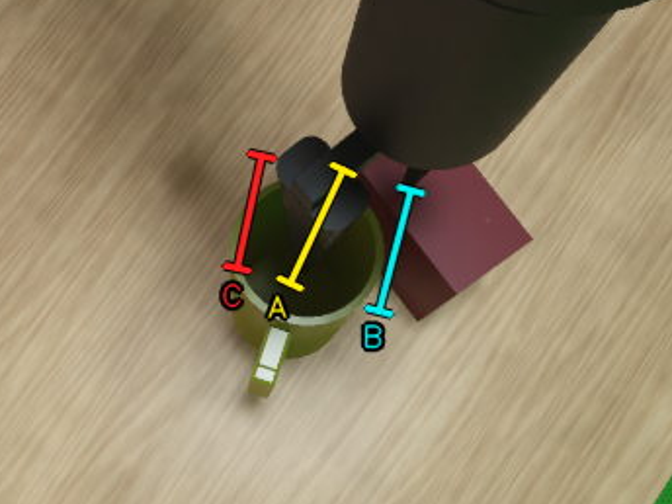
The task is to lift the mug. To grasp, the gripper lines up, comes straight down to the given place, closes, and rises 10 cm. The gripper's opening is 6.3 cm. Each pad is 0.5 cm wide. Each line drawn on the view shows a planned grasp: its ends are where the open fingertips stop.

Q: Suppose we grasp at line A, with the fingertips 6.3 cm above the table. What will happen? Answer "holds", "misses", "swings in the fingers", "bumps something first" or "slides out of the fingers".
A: holds
